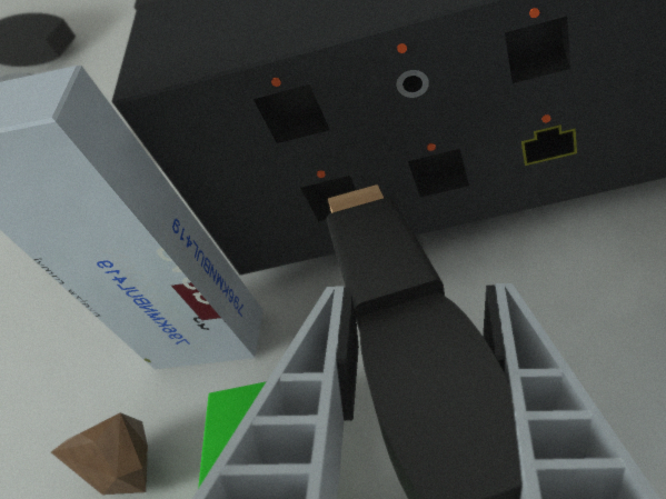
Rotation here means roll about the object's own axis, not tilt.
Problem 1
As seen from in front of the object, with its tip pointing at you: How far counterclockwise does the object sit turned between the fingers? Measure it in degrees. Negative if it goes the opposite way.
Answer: -7
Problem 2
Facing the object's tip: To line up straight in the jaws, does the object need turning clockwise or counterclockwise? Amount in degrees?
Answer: Counterclockwise, 7 deg
